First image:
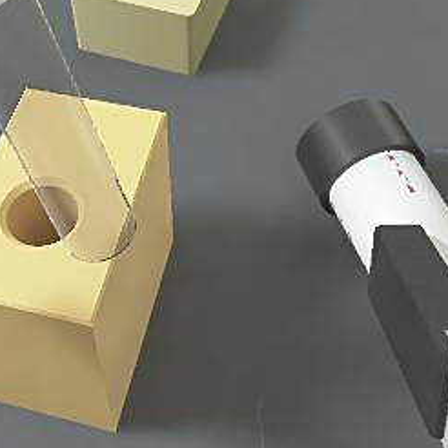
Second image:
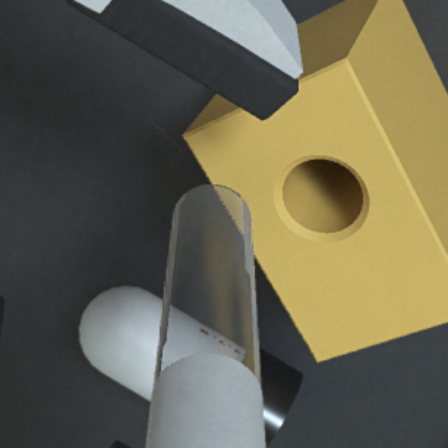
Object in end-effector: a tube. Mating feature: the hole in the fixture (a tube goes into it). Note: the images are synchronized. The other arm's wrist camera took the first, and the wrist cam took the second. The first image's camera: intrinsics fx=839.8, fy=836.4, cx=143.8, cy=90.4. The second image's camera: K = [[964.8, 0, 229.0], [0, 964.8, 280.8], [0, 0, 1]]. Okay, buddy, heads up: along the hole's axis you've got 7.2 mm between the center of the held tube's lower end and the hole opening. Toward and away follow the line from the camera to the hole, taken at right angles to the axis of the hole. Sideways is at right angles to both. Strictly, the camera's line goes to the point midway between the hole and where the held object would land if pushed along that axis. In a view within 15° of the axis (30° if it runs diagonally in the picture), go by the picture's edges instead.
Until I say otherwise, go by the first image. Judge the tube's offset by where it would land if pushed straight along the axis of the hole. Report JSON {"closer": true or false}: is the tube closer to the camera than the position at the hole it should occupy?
{"closer": true}

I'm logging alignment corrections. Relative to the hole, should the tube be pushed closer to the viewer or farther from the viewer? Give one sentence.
It should be pushed farther from the viewer.
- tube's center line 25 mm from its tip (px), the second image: (209, 300)

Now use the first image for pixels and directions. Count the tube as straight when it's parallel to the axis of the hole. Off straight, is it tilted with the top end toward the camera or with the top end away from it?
Top away

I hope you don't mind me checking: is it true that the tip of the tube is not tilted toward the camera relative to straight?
No
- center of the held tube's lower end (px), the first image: (102, 235)

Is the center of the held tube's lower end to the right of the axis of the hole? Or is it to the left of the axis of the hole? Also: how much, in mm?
8.8 mm right

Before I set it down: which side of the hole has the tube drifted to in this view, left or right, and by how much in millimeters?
Right, 8.8 millimeters
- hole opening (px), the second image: (320, 200)
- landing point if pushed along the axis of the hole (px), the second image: (225, 197)
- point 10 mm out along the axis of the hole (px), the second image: (306, 230)
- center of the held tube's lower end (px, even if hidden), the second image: (212, 218)
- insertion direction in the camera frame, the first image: [0.06, 0.67, 0.74]
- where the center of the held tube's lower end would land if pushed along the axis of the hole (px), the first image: (106, 259)
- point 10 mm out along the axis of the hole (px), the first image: (32, 176)

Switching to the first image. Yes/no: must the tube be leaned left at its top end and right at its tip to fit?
no

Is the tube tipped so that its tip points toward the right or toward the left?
Its tip points toward the right.
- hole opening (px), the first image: (41, 211)

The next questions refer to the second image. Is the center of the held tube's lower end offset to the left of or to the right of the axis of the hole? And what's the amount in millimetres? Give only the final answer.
12.9 mm left

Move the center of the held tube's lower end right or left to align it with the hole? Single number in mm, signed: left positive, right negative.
-12.9
